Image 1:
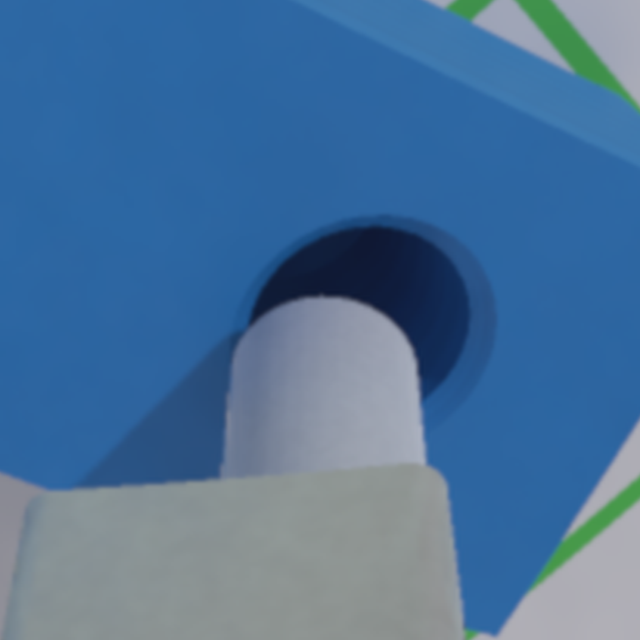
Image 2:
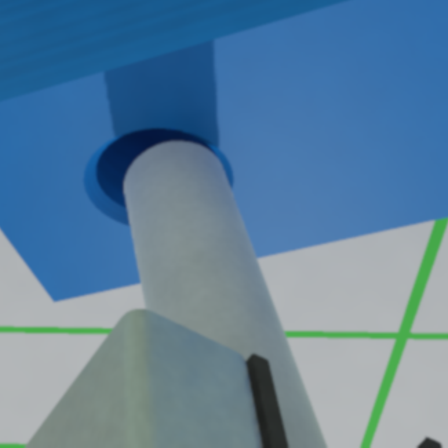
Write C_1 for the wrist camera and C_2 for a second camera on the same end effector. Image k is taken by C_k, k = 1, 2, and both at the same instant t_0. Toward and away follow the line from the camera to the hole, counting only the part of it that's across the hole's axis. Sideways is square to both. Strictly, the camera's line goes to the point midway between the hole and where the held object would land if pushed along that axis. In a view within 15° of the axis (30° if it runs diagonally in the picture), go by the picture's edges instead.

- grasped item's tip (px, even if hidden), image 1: [323, 370]
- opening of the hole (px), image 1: [365, 339]
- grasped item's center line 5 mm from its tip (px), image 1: [324, 409]
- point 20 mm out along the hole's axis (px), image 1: [452, 495]
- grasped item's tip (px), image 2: [173, 179]
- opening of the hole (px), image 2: [158, 181]
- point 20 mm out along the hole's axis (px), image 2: [161, 322]
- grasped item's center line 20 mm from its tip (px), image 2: [206, 299]
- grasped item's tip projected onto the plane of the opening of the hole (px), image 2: [172, 164]
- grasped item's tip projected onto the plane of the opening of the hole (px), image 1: [315, 353]
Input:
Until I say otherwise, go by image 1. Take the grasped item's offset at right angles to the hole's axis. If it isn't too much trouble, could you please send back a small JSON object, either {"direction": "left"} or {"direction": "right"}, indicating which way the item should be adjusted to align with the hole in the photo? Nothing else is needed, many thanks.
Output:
{"direction": "right"}
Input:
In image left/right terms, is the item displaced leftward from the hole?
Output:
Yes
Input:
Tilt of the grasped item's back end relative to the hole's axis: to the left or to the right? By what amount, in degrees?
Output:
left, 13°
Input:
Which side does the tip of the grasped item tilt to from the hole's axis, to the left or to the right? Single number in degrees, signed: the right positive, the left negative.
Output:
+13
